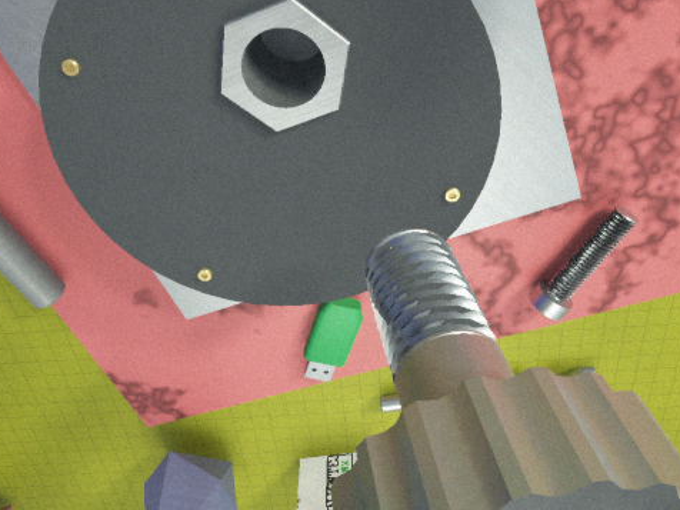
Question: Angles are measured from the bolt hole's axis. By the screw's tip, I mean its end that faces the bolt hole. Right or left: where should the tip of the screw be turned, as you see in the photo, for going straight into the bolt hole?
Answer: right
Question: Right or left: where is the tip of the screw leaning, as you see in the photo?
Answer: left
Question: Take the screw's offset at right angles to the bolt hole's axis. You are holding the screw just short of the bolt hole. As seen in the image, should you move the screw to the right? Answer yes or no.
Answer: No
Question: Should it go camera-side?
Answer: Yes.
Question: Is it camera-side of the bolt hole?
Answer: No.
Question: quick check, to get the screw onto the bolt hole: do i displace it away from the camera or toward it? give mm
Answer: toward the camera, 30 mm
